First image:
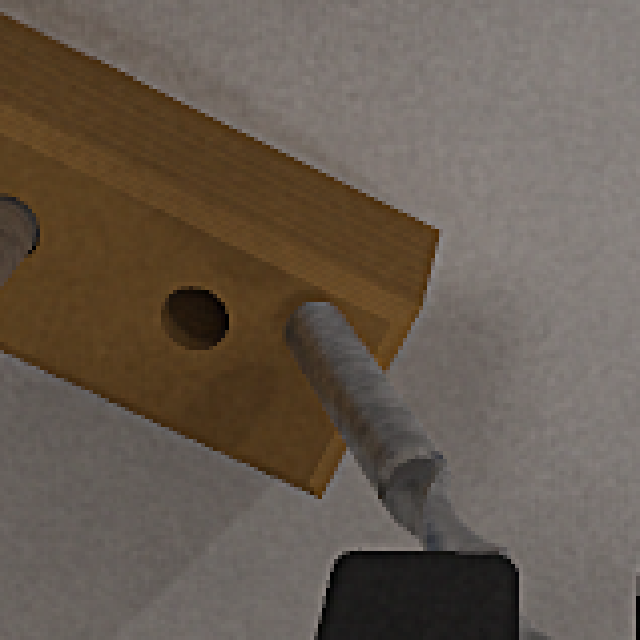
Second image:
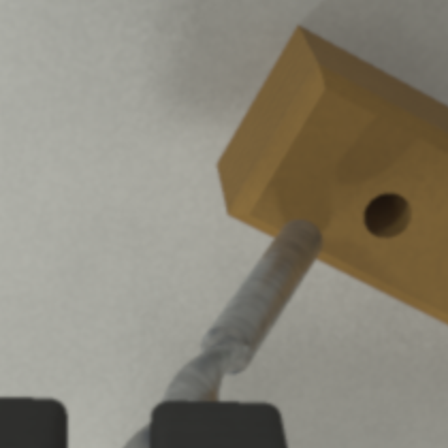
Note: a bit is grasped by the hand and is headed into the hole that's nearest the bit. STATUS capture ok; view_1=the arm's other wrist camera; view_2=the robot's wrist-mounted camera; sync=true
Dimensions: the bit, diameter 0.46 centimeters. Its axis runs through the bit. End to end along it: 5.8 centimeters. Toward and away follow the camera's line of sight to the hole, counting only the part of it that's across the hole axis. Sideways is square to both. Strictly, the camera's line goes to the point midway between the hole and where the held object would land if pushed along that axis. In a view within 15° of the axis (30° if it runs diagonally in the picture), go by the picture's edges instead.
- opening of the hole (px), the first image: (195, 319)
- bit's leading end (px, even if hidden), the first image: (313, 329)
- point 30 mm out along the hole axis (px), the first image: (95, 513)
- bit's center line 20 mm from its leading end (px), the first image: (389, 443)
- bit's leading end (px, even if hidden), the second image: (302, 239)
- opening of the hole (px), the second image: (387, 215)
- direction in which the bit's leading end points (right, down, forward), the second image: [0.36, -0.44, 0.82]
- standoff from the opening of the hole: 4.0 mm
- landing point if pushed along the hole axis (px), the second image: (297, 224)
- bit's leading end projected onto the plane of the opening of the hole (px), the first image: (321, 308)

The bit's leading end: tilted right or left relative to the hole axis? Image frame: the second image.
right

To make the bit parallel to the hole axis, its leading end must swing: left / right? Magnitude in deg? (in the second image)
20° left
